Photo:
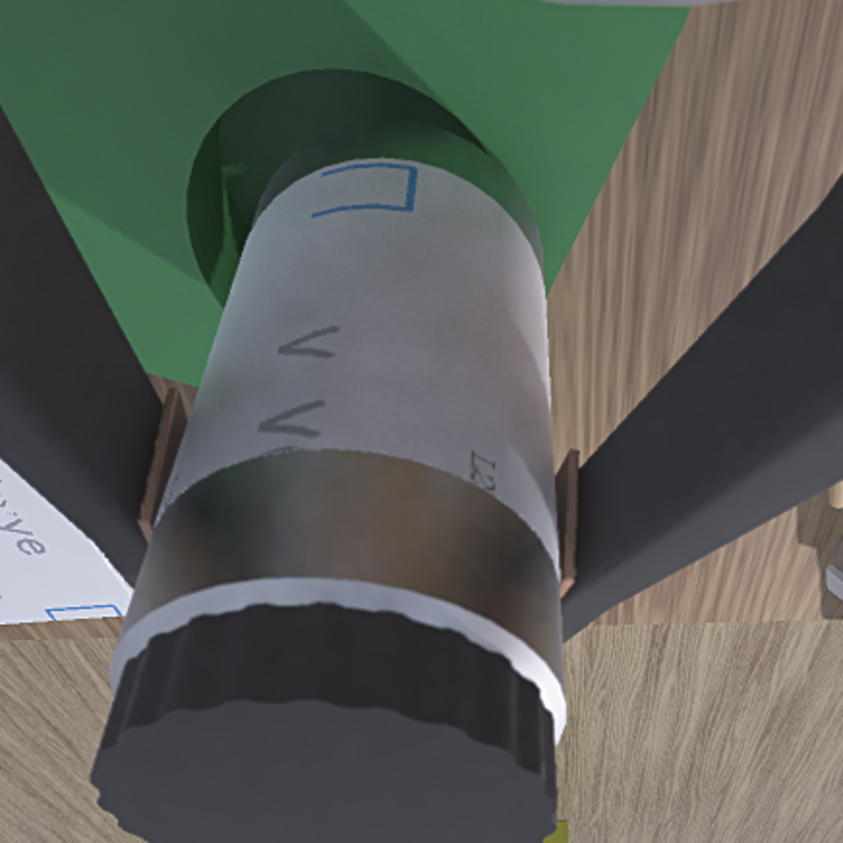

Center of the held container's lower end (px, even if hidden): (399, 266)
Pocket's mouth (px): (353, 248)
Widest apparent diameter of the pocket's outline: 341 px
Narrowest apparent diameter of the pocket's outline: 298 px
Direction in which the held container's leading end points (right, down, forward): [0.03, -0.81, 0.59]
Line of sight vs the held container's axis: 32°
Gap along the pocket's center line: 0.2 mm
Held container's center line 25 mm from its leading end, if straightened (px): (389, 341)
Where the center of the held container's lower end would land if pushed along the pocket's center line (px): (399, 266)
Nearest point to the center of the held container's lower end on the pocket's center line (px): (352, 249)

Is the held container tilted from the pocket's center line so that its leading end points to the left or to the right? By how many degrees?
0°

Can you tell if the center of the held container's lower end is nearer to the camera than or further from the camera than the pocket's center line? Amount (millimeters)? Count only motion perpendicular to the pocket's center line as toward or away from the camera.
1.6 mm further

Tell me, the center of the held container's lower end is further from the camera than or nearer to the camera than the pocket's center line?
Further
